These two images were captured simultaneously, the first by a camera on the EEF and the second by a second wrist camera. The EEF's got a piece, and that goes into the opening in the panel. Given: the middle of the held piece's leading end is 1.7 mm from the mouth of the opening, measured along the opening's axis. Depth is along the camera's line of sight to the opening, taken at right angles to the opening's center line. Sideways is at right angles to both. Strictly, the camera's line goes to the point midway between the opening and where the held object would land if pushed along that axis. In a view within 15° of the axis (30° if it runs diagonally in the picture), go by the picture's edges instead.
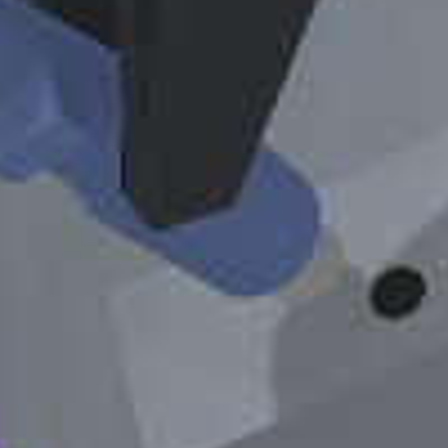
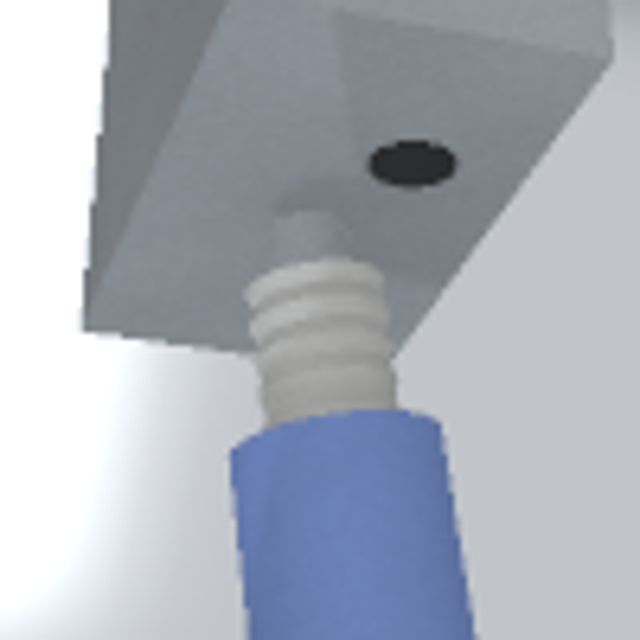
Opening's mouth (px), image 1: (397, 293)
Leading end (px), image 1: (317, 273)
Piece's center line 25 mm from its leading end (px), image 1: (217, 203)
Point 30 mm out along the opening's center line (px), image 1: (291, 152)
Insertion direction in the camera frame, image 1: [0.48, 0.31, 0.82]
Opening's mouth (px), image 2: (412, 164)
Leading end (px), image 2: (305, 222)
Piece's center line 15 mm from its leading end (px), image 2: (332, 421)
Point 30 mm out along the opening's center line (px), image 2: (418, 575)
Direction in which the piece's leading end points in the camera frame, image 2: [-0.14, -0.85, 0.51]
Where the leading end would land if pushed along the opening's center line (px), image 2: (306, 202)
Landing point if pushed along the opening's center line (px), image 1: (323, 280)

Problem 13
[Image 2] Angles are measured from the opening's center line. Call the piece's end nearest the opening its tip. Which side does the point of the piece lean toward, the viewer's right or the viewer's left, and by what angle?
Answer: The viewer's left, 8.2°

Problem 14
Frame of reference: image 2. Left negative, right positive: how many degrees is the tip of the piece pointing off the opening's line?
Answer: -8.2°

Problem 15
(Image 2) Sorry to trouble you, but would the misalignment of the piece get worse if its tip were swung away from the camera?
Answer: No

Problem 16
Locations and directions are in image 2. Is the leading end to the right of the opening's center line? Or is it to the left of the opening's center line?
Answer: Left

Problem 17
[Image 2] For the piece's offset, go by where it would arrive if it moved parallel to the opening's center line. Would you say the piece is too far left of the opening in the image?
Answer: Yes

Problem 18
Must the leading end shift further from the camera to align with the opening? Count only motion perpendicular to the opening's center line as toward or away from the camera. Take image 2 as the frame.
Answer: No

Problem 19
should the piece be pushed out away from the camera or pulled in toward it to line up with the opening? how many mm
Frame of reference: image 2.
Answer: pulled in toward the camera, 5 mm
